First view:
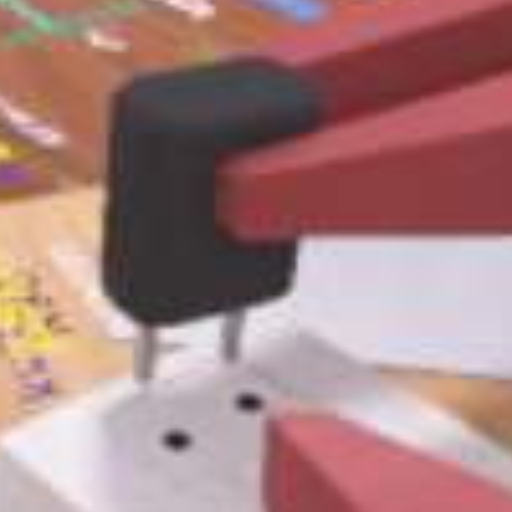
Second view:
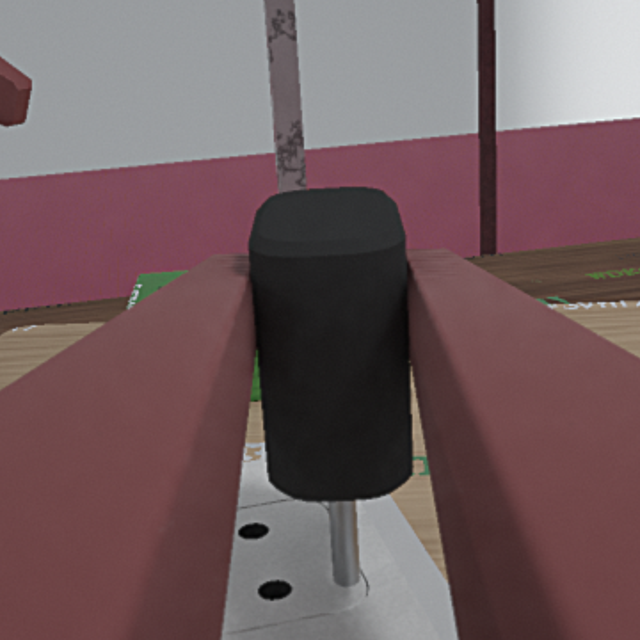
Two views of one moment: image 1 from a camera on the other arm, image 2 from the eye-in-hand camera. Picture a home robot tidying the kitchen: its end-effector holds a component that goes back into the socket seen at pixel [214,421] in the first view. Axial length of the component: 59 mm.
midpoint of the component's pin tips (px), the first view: (186, 368)
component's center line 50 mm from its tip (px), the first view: (213, 135)
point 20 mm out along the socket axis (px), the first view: (225, 334)
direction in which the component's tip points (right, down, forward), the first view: [-0.01, 0.77, 0.64]
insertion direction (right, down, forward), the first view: [-0.01, 0.76, 0.65]
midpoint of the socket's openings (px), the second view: (263, 559)
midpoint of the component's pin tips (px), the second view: (345, 548)
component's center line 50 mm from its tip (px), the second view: (328, 266)
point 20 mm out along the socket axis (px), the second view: (254, 454)
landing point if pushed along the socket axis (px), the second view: (346, 560)
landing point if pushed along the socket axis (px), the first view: (185, 378)

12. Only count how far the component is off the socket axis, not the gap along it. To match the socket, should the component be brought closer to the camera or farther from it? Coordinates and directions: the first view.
Closer

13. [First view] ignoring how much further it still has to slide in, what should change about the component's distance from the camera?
make it closer

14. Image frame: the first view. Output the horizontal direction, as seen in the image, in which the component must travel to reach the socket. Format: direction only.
right

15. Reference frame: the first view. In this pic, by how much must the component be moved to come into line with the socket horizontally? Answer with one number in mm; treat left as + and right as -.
-7 mm

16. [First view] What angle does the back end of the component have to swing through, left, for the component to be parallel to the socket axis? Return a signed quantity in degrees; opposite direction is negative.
0

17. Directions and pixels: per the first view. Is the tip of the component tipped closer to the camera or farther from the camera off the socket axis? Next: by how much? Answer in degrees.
0°

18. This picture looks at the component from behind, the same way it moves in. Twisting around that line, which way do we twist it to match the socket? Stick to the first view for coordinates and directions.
Counterclockwise.

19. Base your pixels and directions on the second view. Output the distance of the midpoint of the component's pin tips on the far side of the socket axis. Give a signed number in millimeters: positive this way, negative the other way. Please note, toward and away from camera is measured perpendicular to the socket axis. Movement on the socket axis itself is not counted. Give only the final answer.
-2

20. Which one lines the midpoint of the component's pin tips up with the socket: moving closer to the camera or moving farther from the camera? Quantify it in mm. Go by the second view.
farther, 2 mm
